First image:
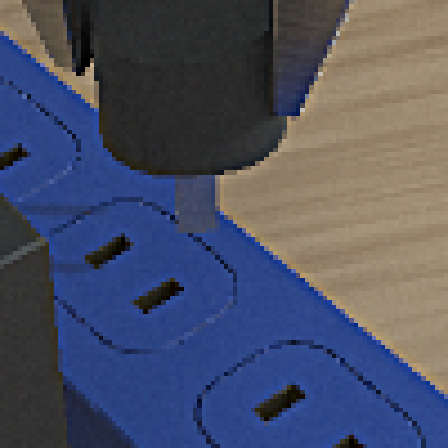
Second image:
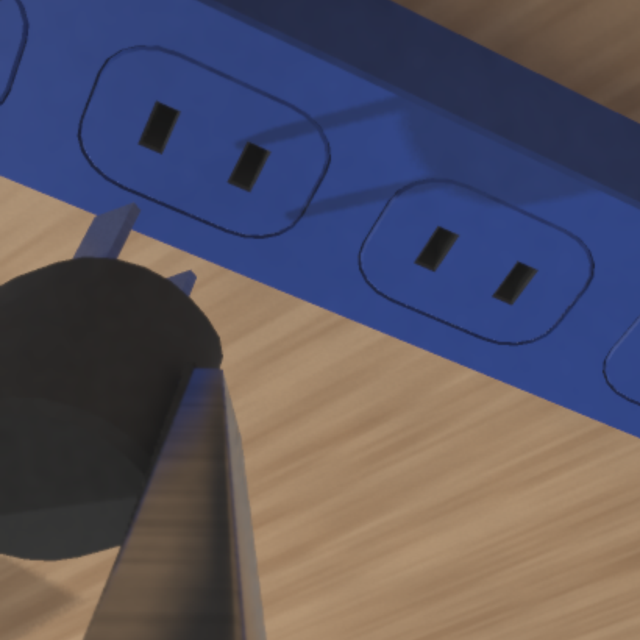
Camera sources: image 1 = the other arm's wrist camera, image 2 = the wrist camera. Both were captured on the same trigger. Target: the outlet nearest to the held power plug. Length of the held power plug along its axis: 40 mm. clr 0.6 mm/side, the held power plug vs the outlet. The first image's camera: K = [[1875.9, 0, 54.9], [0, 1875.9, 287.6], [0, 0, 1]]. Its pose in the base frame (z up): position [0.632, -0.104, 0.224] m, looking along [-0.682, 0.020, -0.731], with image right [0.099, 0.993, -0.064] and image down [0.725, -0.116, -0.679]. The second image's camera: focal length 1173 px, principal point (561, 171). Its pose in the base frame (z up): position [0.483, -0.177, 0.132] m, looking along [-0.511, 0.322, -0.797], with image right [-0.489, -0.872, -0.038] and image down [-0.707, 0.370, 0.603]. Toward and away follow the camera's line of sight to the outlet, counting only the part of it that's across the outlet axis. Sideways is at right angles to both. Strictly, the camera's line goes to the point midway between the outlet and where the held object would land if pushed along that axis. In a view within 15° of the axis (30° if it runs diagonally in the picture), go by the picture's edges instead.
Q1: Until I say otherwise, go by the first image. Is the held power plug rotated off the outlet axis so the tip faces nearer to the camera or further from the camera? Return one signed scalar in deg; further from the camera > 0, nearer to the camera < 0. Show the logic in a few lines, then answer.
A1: If it were straight, the held power plug would be seen about 45° from end-on
It's seen about 46° from end-on
Its rear end leans 46 - 45 = 1° further from the camera, so its tip points nearer to the camera
Answer: -1
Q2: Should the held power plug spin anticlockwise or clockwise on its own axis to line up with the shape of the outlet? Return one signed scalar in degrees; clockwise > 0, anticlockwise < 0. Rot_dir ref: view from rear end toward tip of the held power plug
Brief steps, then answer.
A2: Across its tip, its midline runs from (174, 203) to (214, 201)
Matched to the outlet, that would run from (179, 211) to (209, 193)
So it's rolled about 37° clockwise
Answer: -37
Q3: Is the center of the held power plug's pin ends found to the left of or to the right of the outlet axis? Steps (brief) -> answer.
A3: Tip at (194, 202), outlet at (133, 273)
Gap along the axis ≈ 9.2 mm
Pushed straight in, it lands at (195, 242)
Its miss has a component of 62.6 px to the right
Scale that way ≈ 6.24 px/mm
Offset = 62.6 / 6.24 = 10.0 mm
Answer: Right
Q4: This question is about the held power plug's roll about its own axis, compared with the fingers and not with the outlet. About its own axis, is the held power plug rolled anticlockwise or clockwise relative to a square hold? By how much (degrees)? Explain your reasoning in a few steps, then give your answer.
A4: Across its tip, its midline runs from (174, 203) to (214, 201)
Square in the fingers, that would run from (175, 197) to (213, 206)
So it's rolled about 24° anticlockwise
Answer: Anticlockwise, 24°
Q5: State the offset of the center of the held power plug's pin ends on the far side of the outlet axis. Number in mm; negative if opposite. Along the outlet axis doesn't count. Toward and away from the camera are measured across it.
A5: 6.3
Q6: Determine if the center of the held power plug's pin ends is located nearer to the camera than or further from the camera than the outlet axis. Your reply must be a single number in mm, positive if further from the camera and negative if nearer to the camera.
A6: 6.3
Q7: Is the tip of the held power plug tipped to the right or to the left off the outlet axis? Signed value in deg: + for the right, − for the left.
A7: 1
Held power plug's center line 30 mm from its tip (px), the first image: (190, 54)
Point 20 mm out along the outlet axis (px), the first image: (128, 183)
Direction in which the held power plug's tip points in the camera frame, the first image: [0.07, 0.69, 0.72]
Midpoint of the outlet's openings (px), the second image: (204, 147)
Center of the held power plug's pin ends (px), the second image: (147, 245)
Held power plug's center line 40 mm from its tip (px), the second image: (33, 491)
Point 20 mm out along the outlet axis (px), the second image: (158, 244)
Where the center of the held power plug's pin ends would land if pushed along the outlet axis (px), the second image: (168, 202)
